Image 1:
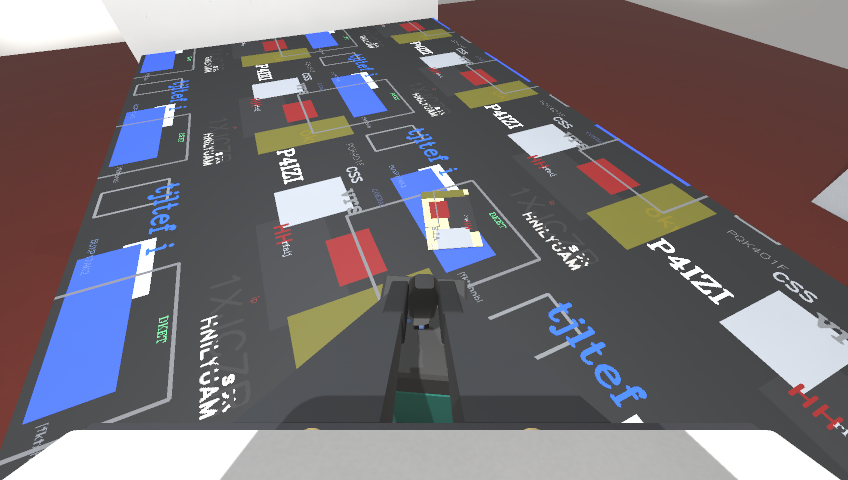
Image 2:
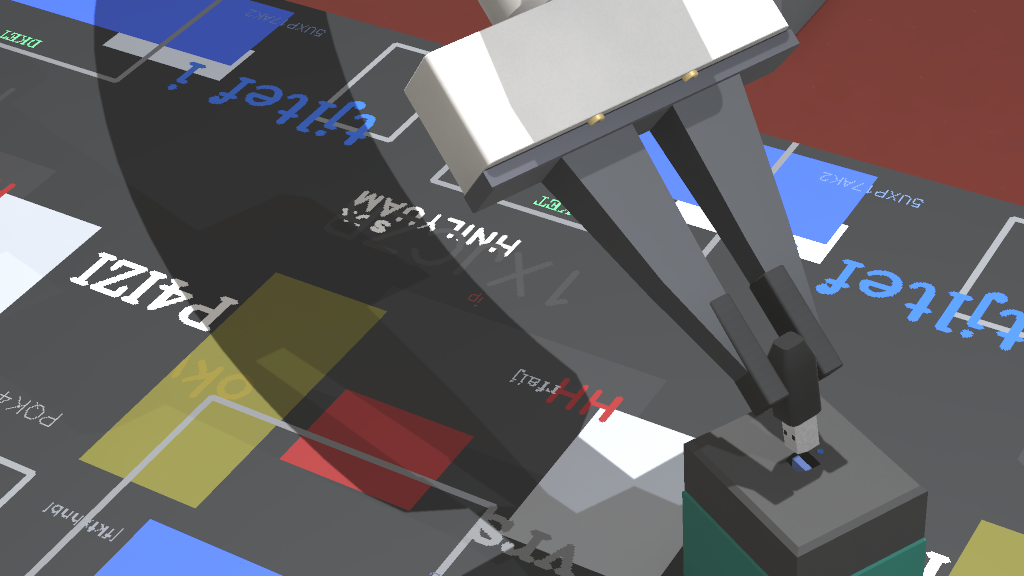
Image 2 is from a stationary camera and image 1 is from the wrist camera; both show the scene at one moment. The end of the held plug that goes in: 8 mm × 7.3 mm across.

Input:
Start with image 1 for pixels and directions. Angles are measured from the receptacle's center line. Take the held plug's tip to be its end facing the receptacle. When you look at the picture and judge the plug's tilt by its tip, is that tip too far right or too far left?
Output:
The tip is too far left.
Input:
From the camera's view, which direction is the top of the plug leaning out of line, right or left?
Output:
Right
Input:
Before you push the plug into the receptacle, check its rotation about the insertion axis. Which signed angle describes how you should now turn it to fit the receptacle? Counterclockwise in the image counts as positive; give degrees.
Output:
-4°
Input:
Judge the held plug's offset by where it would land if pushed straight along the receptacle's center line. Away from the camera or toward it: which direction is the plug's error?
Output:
Toward the camera.
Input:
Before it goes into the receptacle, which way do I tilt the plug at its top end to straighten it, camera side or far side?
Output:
Far side
